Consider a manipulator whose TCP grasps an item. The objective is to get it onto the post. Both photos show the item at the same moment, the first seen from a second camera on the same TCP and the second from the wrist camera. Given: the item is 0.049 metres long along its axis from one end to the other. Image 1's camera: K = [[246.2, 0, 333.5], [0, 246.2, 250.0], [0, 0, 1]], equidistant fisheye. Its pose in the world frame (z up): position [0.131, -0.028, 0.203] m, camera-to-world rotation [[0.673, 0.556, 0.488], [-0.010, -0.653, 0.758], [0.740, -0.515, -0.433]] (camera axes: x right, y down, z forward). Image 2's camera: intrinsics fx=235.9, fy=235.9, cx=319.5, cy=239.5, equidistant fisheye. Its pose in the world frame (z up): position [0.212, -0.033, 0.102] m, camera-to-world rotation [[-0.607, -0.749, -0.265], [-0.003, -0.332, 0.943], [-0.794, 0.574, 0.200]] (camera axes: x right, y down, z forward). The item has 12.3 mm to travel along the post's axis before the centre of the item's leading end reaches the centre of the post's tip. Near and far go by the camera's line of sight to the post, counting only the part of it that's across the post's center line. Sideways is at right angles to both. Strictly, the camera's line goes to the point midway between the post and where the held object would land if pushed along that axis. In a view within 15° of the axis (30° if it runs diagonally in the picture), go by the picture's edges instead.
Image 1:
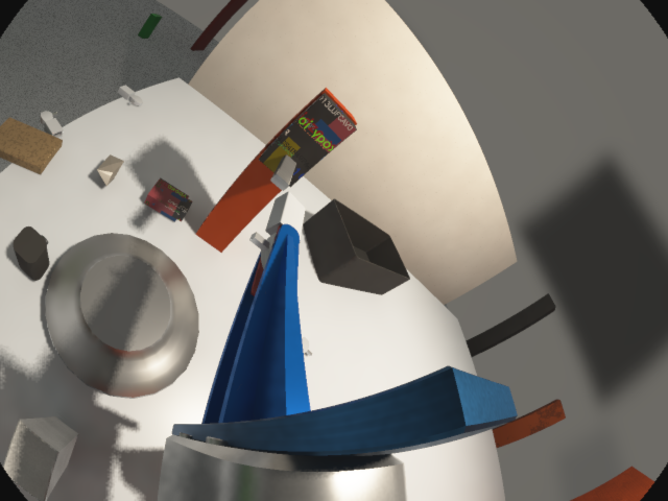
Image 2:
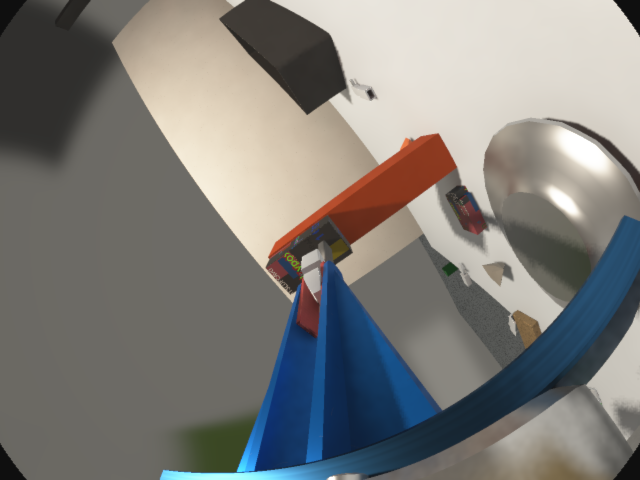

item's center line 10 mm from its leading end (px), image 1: [287, 215]
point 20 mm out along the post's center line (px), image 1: [273, 198]
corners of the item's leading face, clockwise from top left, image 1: [274, 199], [289, 190], [306, 208], [291, 216]
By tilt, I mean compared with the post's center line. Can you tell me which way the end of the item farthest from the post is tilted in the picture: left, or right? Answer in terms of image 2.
Right
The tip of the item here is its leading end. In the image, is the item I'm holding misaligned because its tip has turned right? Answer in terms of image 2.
No
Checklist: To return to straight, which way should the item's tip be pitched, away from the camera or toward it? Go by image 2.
The tip should be pitched 9° toward the camera.
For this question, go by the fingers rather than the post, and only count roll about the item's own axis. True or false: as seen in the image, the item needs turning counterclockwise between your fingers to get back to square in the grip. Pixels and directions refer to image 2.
True
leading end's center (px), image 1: [290, 203]
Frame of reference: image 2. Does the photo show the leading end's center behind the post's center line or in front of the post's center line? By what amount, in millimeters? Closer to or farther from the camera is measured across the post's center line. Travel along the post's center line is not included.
8.5 mm in front
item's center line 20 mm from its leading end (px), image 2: [317, 274]
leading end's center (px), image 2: [315, 263]
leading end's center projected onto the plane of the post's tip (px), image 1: [293, 193]
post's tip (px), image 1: [279, 182]
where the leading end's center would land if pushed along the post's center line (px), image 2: [316, 255]
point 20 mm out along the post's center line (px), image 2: [327, 282]
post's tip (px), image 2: [326, 267]
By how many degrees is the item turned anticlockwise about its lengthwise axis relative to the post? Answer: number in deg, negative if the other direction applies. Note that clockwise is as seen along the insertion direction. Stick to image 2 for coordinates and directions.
-10
